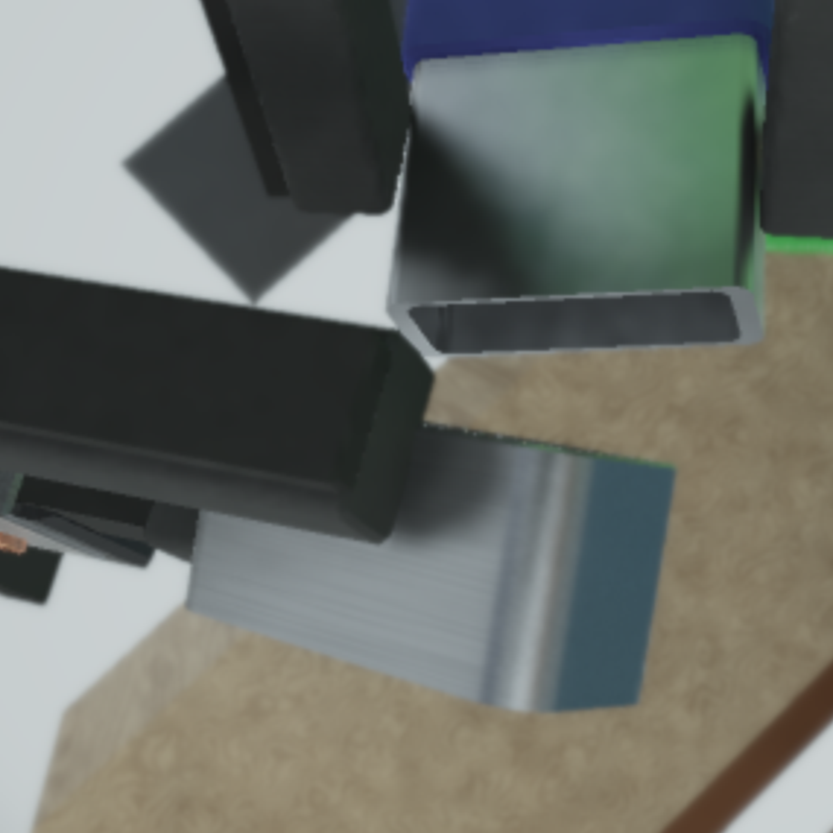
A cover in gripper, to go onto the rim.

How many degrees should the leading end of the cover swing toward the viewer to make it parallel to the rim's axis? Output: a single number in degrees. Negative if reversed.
-23
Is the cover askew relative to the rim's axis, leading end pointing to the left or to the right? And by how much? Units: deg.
right, 4°
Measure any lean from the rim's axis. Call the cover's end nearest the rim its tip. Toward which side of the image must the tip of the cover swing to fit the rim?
Left
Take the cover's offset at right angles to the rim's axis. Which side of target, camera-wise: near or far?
Near.
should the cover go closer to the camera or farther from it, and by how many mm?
farther from the camera, 10.1 mm
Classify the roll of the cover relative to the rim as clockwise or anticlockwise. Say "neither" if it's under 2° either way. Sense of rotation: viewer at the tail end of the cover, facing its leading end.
anticlockwise
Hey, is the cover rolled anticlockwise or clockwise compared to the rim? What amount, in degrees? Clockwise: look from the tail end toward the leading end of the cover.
anticlockwise, 23°
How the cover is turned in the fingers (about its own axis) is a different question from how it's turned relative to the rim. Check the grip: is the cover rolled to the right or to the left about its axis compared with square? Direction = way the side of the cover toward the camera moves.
left
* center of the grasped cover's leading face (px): [439, 424]
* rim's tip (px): [575, 324]
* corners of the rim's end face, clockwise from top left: [379, 304], [750, 285], [766, 343], [420, 358]
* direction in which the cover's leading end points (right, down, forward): [0.16, -0.99, 0.01]
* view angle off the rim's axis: 64°
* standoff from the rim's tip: 14.1 mm
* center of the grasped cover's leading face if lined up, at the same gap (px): [564, 483]
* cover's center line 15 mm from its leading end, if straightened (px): [419, 625]
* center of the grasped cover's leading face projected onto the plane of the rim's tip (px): [457, 255]
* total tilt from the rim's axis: 23°
